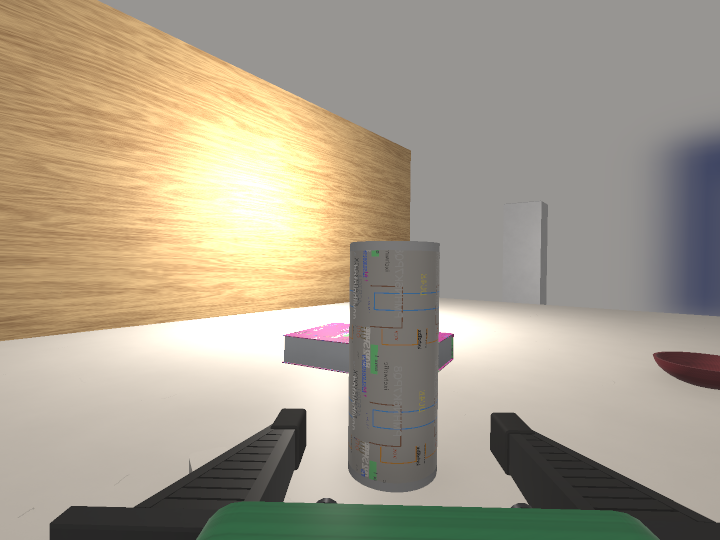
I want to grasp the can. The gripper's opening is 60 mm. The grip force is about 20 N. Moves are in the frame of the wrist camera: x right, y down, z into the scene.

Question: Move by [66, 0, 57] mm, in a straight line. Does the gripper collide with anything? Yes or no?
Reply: No

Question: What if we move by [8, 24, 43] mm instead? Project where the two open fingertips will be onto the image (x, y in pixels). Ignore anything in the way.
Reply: [337, 441] and [474, 444]
